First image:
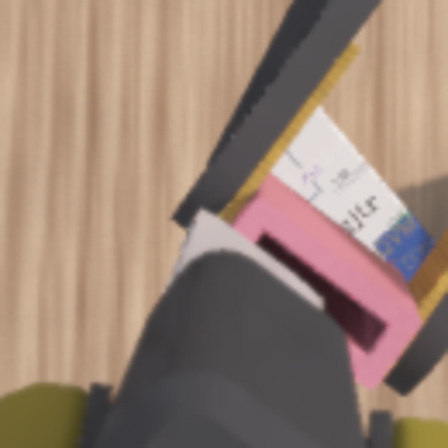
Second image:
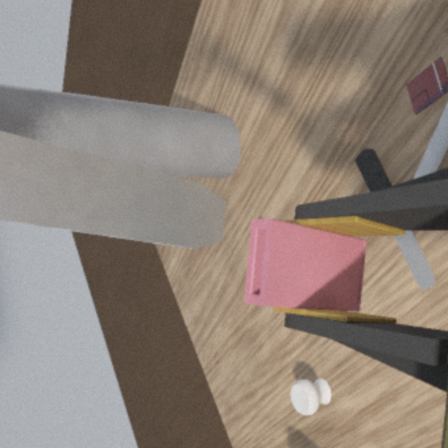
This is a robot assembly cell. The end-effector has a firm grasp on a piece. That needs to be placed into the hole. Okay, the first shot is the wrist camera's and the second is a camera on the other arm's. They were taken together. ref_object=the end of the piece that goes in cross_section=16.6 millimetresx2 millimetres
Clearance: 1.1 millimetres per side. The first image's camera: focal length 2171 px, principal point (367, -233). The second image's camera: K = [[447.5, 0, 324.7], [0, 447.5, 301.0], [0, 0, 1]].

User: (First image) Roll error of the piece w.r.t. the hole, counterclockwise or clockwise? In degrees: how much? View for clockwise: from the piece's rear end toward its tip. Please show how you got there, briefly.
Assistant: Across its tip, its midline runs from (220, 224) to (293, 279)
Matched to the hole, that would run from (220, 224) to (293, 280)
So it's rolled about 0°
Answer: 0°
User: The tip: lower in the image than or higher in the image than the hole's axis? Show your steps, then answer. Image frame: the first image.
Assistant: Tip at (256, 252), hole at (315, 293)
Gap along the axis ≈ 12.9 mm
Pushed straight in, it lands at (258, 238)
Its miss has a component of 55.2 px up in the image
Scale that way ≈ 8.51 px/mm
Offset = 55.2 / 8.51 = 6.5 mm
Answer: higher
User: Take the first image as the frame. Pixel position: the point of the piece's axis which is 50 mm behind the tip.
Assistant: (249, 322)
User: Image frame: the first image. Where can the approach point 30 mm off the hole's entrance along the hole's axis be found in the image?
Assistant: (318, 334)
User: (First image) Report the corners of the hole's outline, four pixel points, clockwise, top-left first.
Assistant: (263, 231), (388, 326), (366, 355), (242, 259)
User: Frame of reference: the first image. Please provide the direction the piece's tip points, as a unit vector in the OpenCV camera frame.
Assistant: [-0.04, 0.10, 0.99]
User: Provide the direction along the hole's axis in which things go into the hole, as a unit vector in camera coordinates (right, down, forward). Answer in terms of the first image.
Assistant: [-0.04, 0.10, 0.99]
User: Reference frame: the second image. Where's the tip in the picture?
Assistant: (223, 221)
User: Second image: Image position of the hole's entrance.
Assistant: (257, 261)
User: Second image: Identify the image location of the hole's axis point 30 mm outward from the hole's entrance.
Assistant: (155, 247)
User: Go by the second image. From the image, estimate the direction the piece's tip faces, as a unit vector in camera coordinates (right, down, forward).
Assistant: [0.72, 0.05, 0.69]
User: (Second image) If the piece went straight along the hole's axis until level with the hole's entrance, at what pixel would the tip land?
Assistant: (263, 229)
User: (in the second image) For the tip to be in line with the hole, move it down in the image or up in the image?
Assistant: down
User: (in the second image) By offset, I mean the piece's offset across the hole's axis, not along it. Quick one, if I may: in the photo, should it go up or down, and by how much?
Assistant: Down, 9.4 mm
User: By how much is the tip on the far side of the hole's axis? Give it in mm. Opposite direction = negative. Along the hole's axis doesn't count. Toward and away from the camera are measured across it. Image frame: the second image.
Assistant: -0.1
